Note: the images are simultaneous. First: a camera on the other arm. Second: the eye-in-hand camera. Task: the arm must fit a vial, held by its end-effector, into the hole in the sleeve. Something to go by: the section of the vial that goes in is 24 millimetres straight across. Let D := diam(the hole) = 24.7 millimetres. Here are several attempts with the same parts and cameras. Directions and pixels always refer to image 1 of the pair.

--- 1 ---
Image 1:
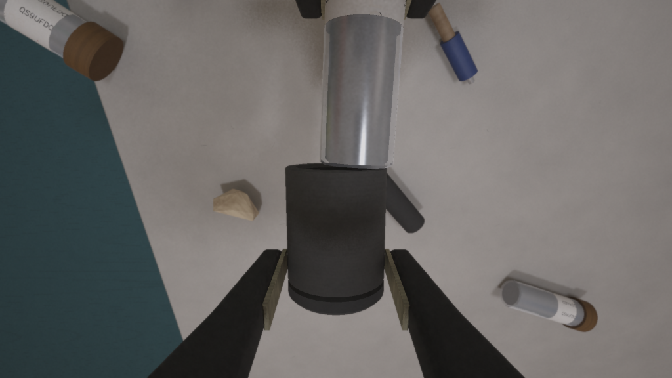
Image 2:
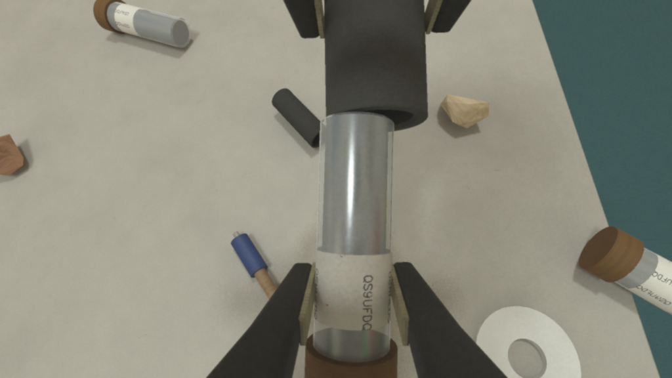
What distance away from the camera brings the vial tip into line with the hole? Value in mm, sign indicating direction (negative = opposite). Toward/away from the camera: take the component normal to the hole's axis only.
3.2
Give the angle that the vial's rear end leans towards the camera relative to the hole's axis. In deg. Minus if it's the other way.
0
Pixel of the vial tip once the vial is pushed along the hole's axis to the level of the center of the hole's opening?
[355, 167]

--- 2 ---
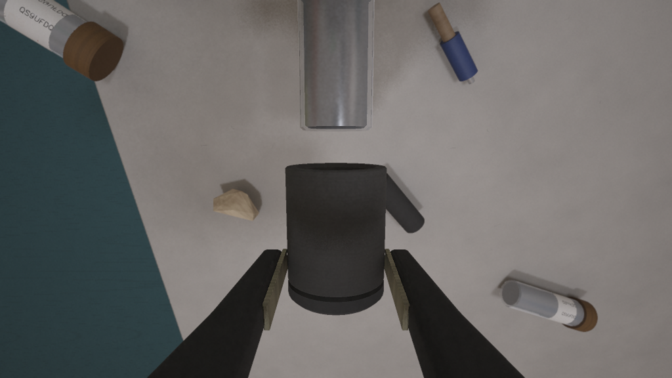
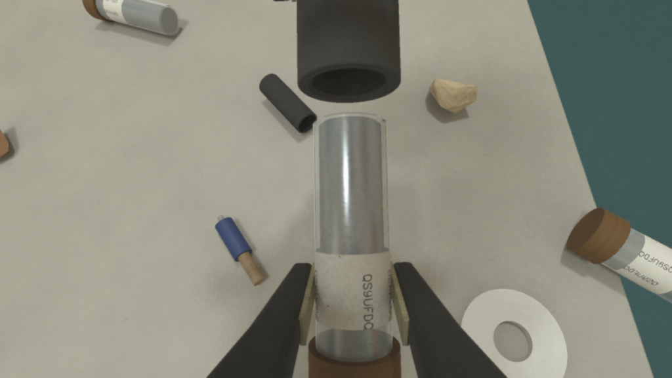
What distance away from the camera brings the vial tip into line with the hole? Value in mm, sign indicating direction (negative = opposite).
0.0
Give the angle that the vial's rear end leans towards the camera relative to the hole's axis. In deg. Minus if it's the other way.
0
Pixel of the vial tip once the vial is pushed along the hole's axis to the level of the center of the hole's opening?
[336, 166]

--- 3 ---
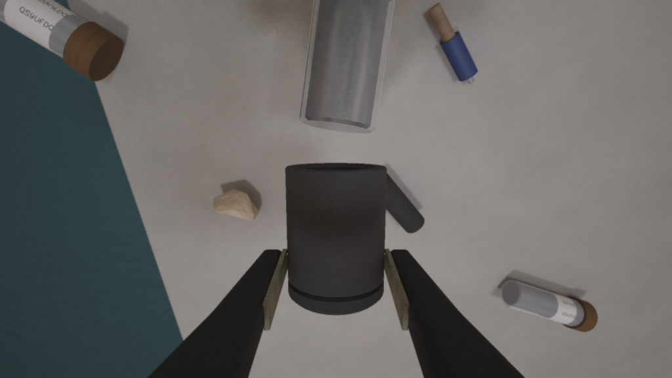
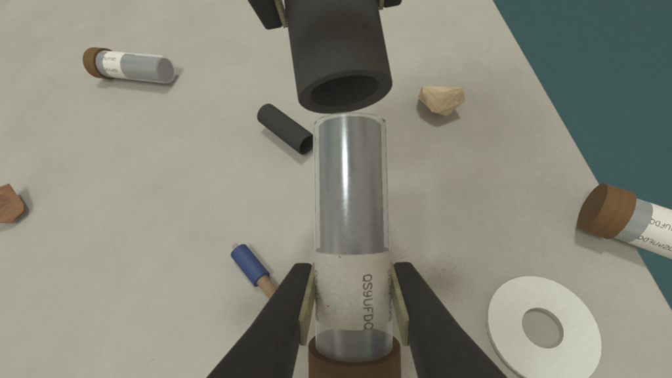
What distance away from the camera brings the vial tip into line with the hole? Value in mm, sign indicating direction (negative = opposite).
7.1
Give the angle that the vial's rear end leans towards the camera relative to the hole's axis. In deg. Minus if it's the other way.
-4
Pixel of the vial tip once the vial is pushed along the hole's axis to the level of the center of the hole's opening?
[336, 168]
